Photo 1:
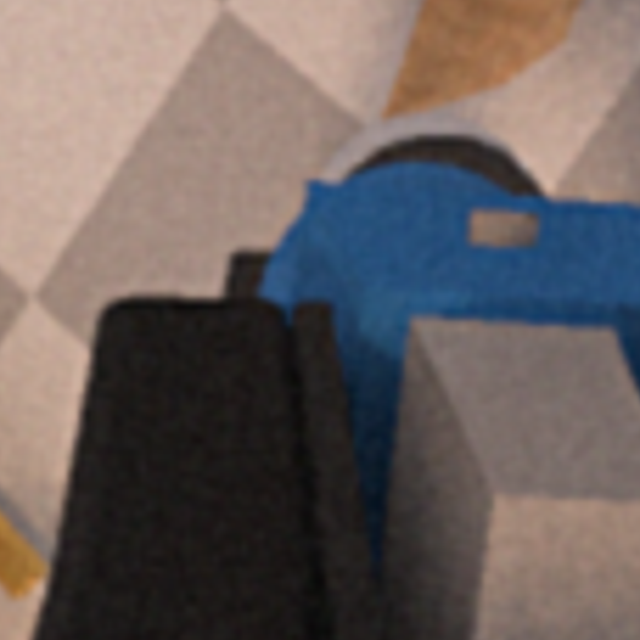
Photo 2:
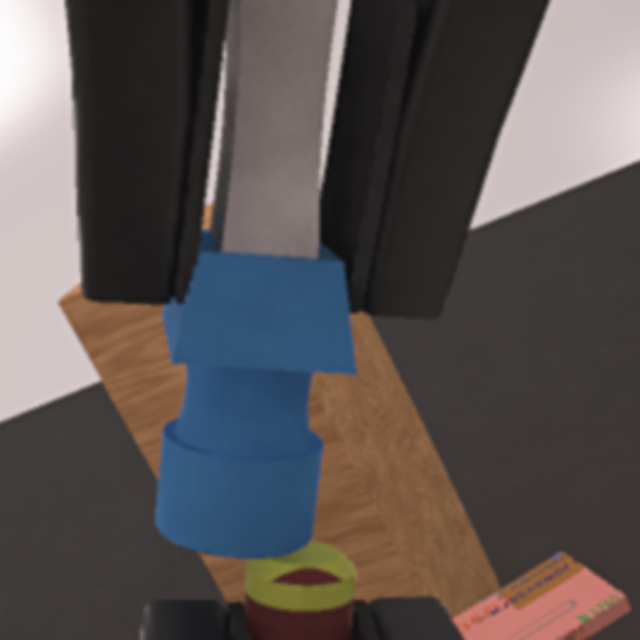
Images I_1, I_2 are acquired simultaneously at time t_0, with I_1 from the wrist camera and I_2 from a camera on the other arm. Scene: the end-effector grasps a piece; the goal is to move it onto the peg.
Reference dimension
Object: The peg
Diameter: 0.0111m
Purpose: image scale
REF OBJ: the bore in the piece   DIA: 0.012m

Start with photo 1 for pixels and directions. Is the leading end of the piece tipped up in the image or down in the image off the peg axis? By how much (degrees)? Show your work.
Leading end at x=410, y=309
30 mm back along its center line: x=492, y=482
If it were straight, that would be at x=461, y=435
The difference has a component of 48.1 px down in the image
At about 22.03 px/mm, that's 48.1 / 22.03 = 2.2 mm
Its rear end leans asin(2.2 / 30) = 4° that way, so its leading end points up in the image
So: up, 4 degrees

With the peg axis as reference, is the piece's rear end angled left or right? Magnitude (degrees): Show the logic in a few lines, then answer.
Leading end at x=410, y=309
30 mm back along its center line: x=492, y=482
If it were straight, that would be at x=461, y=435
The difference has a component of 32.3 px right
At about 22.72 px/mm, that's 32.3 / 22.72 = 1.4 mm
Its rear end leans asin(1.4 / 30) = 3° that way, so its leading end points left
So: right, 3 degrees

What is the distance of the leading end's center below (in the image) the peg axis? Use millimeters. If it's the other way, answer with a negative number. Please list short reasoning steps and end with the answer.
Leading end at x=410, y=309, peg at x=515, y=407
Gap along the axis ≈ 0.8 mm
Pushed straight on, it lands at x=409, y=306
Its miss has a component of 101.8 px up in the image
Scale that way ≈ 17.92 px/mm
Offset = 101.8 / 17.92 = 5.7 mm
So: -5.7

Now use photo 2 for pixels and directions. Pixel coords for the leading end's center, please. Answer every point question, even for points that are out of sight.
x=233, y=529

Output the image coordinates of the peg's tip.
x=301, y=552

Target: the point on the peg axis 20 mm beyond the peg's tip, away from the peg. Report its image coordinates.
x=310, y=355

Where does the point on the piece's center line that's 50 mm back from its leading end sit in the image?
x=276, y=37

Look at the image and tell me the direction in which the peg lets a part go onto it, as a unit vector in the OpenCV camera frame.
[-0.01, 0.98, 0.18]

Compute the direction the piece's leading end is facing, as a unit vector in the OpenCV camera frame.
[-0.06, 0.97, 0.24]

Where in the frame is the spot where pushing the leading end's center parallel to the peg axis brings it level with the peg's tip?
x=233, y=536

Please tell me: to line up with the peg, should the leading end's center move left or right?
right

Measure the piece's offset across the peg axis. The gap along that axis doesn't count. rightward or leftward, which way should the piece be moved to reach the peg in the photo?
rightward
